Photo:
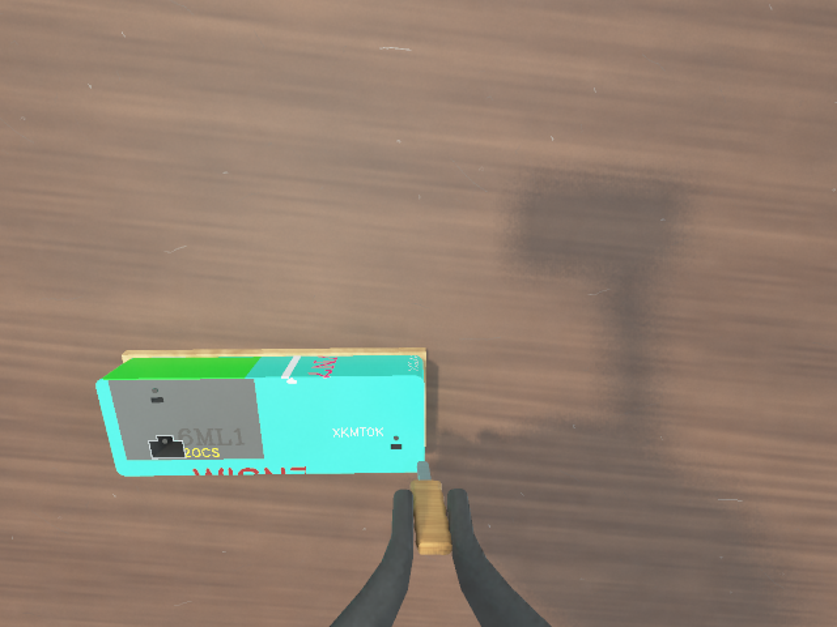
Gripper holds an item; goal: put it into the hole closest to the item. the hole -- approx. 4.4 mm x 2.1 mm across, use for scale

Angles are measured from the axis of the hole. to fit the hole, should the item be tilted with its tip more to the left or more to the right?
right
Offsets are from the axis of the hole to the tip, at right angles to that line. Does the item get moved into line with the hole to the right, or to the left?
left
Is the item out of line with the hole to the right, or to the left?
right
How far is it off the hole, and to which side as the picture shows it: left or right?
9.5 mm to the right
